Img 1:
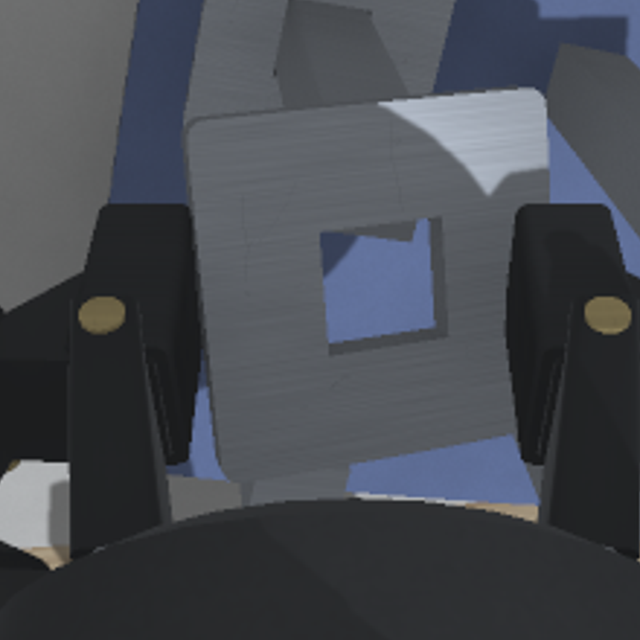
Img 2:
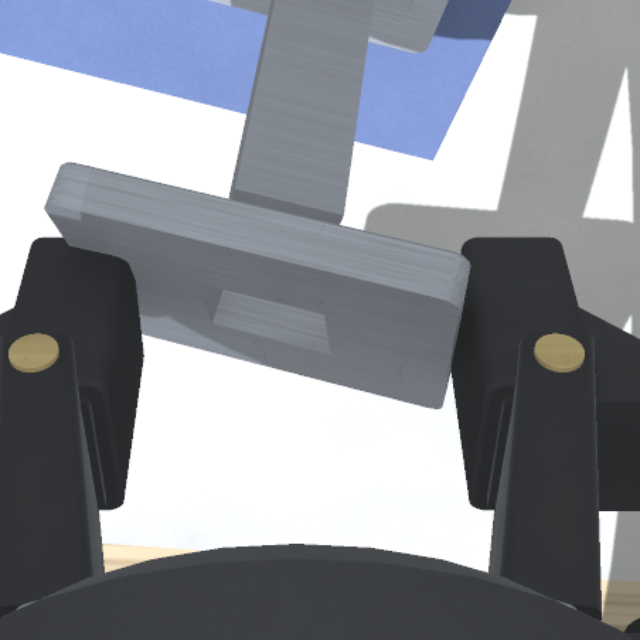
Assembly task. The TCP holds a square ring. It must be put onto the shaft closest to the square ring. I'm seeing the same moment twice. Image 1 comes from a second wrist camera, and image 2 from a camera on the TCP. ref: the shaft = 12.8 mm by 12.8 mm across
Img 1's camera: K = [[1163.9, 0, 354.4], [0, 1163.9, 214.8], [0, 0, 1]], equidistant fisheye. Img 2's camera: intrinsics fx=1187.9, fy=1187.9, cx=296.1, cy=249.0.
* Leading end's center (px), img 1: [373, 277]
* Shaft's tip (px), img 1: [372, 188]
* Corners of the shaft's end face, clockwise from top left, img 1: [331, 131], [436, 147], [411, 242], [310, 228]
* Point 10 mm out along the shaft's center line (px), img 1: [385, 225]
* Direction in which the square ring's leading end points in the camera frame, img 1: [-0.27, -0.16, 0.95]
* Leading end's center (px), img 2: [277, 278]
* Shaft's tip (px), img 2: [278, 234]
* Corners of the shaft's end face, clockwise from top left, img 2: [234, 188], [343, 215], [318, 275], [216, 251]
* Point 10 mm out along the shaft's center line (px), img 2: [265, 303]
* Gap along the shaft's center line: 11 mm
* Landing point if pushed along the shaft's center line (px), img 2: [290, 202]
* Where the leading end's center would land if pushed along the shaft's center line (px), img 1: [360, 234]
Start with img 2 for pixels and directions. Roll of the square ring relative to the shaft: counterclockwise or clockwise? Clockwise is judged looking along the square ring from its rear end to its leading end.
Counterclockwise
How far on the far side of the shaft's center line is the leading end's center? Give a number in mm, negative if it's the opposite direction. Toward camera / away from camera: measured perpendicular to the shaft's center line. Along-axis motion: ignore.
-6
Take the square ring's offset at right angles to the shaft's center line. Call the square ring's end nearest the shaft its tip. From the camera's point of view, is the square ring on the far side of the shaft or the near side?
The near side
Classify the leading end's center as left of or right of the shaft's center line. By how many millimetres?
1 mm right
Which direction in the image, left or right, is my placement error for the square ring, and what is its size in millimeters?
Right, 1 mm
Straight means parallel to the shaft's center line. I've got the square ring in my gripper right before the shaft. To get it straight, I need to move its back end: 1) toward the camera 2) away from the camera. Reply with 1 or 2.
1
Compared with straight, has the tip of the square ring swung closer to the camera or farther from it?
closer
